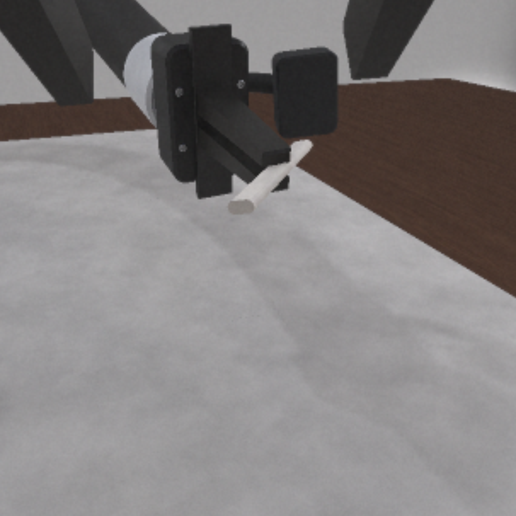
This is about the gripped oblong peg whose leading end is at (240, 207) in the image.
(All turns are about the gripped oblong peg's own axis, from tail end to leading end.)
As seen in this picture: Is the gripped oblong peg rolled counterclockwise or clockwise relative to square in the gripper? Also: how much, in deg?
Counterclockwise, 16.0 deg
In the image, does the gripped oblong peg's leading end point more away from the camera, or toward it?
Toward
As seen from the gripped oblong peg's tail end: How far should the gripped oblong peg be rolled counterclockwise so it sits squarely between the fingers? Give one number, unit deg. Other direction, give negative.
16.0
